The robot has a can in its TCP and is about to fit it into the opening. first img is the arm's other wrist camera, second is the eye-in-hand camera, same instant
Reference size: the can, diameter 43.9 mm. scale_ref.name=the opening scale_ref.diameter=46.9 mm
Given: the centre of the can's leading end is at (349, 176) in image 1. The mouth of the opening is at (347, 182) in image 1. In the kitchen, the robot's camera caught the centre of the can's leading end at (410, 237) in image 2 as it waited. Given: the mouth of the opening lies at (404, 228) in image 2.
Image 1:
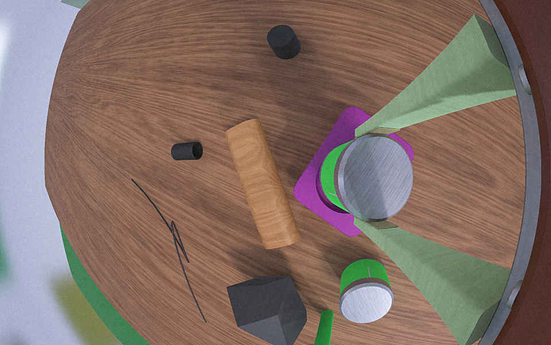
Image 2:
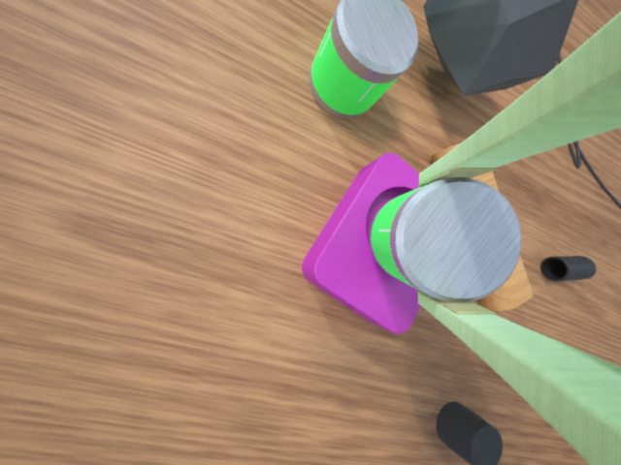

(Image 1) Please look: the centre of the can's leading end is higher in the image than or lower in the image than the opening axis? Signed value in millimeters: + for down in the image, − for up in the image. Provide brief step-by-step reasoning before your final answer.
Leading end at (349, 176), opening at (347, 182)
Gap along the axis ≈ 6.4 mm
Pushed straight in, it lands at (348, 175)
Its miss has a component of 7.3 px up in the image
Scale that way ≈ 1.38 px/mm
Offset = 7.3 / 1.38 = 5.3 mm
=> -5.3

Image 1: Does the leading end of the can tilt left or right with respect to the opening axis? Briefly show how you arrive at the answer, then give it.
Leading end at (349, 176)
30 mm back along its center line: (367, 177)
If it were straight, that would be at (351, 181)
The difference has a component of 16.1 px right
At about 1.76 px/mm, that's 16.1 / 1.76 = 9.1 mm
Its tail end leans asin(9.1 / 30) = 18° that way, so its leading end points left
=> Left

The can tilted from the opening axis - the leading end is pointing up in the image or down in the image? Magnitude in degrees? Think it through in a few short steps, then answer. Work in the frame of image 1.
Leading end at (349, 176)
30 mm back along its center line: (367, 177)
If it were straight, that would be at (351, 181)
The difference has a component of 4.8 px up in the image
At about 1.82 px/mm, that's 4.8 / 1.82 = 2.6 mm
Its tail end leans asin(2.6 / 30) = 5° that way, so its leading end points down in the image
=> Down, 5 deg
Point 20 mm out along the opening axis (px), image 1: (348, 186)
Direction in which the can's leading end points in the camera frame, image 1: [0.01, 0.00, 1.00]
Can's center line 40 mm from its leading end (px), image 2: (452, 239)
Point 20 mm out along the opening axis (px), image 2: (431, 224)
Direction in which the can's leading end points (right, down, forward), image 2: [0.01, 0.00, 1.00]
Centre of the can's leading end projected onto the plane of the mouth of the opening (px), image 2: (402, 238)

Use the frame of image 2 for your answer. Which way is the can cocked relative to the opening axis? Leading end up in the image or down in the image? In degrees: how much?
Up, 3 deg

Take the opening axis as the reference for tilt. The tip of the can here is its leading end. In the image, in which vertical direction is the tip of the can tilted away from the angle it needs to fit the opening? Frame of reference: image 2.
Up
